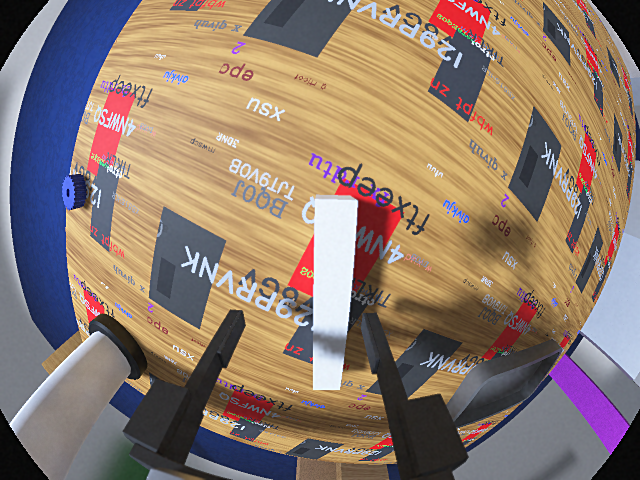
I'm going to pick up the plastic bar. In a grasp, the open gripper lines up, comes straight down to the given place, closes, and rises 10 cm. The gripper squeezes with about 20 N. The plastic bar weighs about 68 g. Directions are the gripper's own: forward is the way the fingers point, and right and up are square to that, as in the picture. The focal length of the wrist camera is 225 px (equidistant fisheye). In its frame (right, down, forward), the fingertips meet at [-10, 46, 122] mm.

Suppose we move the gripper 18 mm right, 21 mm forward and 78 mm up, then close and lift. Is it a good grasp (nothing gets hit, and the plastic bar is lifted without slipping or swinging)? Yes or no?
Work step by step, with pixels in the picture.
Open fingertips: [273, 177] and [393, 179]
Their height above the table: 8 mm
Way in: clear.
Between the pads: nothing. They close 5 mm to the side of it.
Answer: No
